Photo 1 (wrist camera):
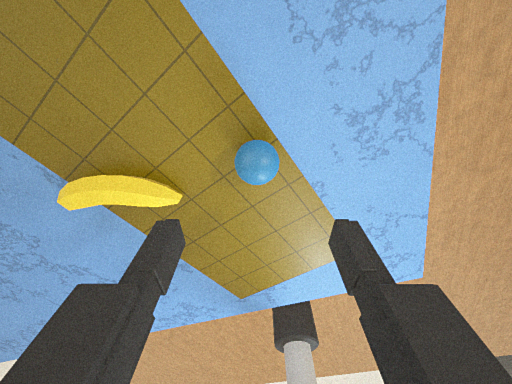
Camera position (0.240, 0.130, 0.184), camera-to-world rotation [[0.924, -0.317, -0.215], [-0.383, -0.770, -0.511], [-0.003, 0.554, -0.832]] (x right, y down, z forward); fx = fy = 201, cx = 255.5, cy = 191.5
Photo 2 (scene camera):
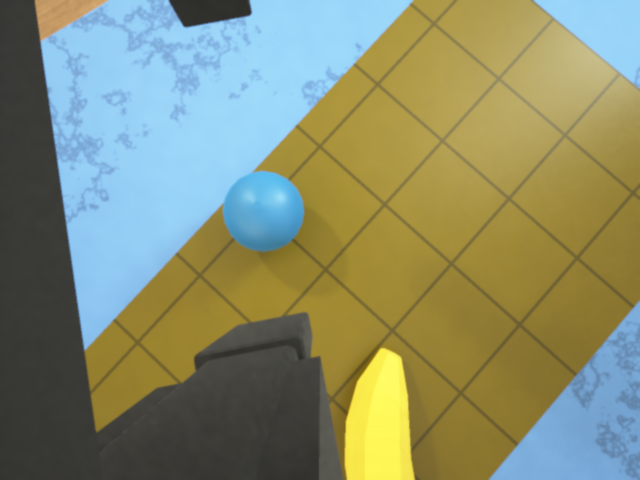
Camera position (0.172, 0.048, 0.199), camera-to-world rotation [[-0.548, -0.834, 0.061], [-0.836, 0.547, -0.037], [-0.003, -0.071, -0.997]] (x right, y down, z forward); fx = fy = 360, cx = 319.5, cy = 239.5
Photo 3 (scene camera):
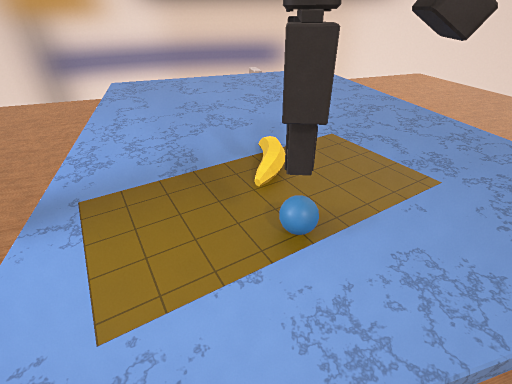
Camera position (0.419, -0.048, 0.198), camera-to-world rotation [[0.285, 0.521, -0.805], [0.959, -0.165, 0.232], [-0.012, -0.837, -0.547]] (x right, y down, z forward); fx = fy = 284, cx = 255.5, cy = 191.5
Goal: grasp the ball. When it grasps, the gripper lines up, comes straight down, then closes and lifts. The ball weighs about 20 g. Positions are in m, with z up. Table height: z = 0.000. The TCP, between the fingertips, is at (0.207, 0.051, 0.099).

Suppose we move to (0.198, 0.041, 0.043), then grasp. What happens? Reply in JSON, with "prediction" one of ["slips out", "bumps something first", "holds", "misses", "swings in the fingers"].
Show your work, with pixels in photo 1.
Open fingertips: (200, 195) and (301, 195)
Their height above the table: 0.043 m
Way in: clear.
Between the pads: nothing. They close 0.007 m short of it.
Answer: {"prediction": "misses"}
